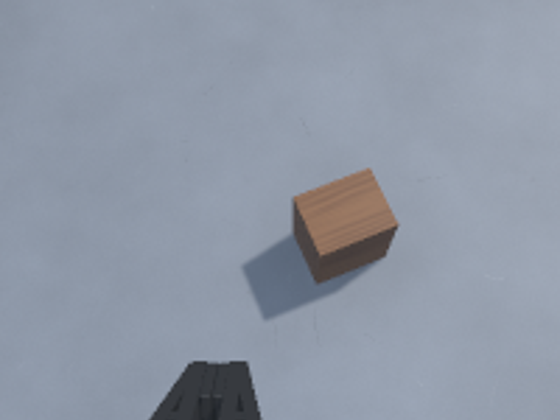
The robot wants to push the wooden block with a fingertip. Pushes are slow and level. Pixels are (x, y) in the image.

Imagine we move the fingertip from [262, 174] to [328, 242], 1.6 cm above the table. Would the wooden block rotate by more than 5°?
Yes
